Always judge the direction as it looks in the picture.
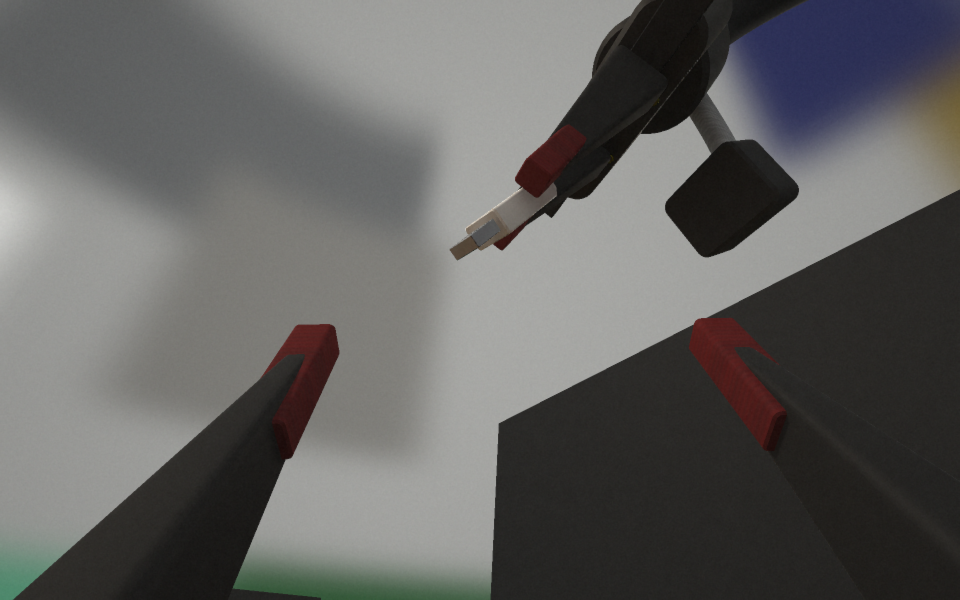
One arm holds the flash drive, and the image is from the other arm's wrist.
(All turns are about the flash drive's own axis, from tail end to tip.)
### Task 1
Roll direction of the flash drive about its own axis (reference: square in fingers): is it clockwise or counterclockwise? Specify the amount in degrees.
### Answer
19 degrees clockwise
